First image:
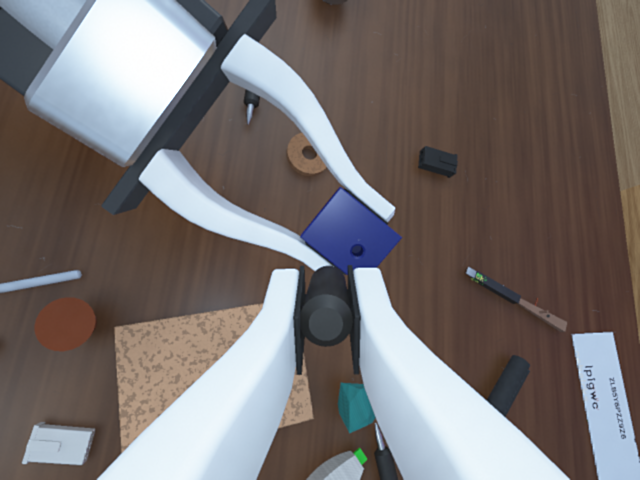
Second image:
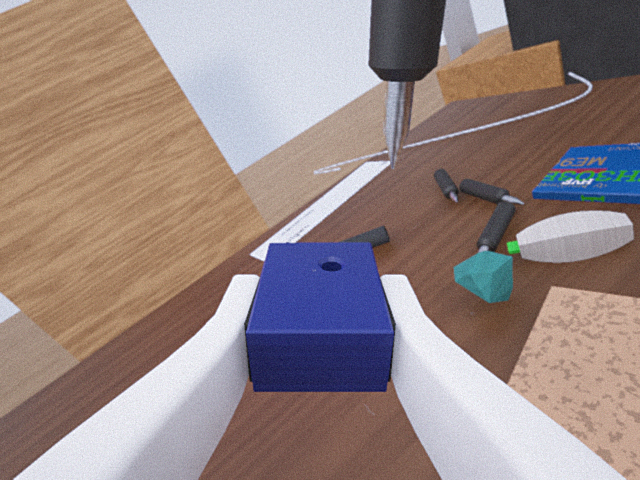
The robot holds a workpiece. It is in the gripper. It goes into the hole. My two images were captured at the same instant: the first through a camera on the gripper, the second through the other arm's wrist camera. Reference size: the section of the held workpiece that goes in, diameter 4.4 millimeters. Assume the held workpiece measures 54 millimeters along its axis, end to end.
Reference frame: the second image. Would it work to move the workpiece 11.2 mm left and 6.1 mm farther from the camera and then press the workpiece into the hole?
Not yet. Tilt the workpiece's back end 3° farther from the camera, pivoting on its tip. Then make that move, and guide it straight in.
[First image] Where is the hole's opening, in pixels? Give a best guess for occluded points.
(357, 251)
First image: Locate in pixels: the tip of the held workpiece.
(328, 273)
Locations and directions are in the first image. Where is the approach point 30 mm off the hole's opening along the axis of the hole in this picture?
(366, 266)
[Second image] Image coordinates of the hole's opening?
(331, 263)
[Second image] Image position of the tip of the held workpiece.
(392, 168)
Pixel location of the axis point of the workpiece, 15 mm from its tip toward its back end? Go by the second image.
(401, 77)
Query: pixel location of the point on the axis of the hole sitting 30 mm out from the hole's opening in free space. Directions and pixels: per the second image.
(334, 131)
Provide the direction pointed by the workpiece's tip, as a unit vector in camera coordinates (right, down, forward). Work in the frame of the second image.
[0.02, 0.86, 0.52]
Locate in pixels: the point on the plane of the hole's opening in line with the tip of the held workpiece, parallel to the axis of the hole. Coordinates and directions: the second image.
(381, 282)
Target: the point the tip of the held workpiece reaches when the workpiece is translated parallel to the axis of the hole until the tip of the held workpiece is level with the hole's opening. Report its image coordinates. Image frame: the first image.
(327, 259)
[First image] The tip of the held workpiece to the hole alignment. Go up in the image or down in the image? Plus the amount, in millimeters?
3.4 mm up
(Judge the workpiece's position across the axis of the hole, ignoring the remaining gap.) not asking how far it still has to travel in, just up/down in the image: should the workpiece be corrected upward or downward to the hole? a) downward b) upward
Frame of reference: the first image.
b
